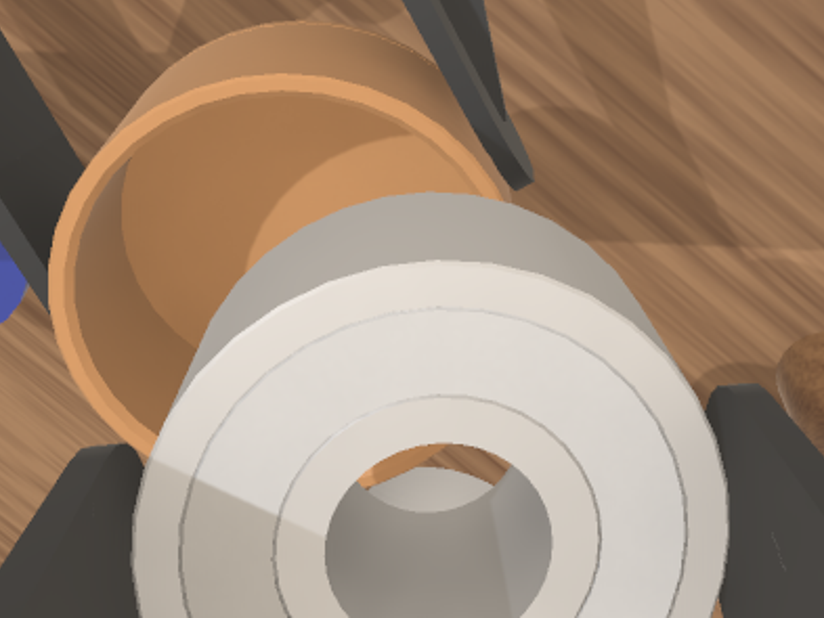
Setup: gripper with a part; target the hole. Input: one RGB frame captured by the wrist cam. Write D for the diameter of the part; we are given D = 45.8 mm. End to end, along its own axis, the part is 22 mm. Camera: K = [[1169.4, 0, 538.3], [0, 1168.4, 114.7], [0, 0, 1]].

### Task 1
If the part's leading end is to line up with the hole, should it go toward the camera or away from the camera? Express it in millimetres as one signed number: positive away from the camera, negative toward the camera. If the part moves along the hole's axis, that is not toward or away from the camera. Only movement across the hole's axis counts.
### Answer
-1.8

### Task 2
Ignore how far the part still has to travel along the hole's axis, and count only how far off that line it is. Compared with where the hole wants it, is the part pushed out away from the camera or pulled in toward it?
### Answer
Pushed out

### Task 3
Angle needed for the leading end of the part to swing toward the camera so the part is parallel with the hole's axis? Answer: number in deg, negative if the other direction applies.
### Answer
+8

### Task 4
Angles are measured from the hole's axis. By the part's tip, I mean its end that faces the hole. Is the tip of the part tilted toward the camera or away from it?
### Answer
away

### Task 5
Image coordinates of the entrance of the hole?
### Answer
(291, 300)

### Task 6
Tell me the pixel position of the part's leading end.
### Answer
(431, 427)

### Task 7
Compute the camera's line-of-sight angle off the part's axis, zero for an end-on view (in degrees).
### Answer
25 deg

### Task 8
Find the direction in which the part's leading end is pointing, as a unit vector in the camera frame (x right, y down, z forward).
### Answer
[-0.12, -0.17, 0.98]

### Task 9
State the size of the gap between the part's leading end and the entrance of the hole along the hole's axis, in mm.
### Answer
20.2 mm

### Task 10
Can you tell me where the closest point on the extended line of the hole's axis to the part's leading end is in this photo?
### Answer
(269, 400)

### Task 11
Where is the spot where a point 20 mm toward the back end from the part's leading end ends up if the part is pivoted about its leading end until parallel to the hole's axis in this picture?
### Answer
(434, 569)

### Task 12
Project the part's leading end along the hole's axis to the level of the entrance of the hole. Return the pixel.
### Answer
(429, 325)
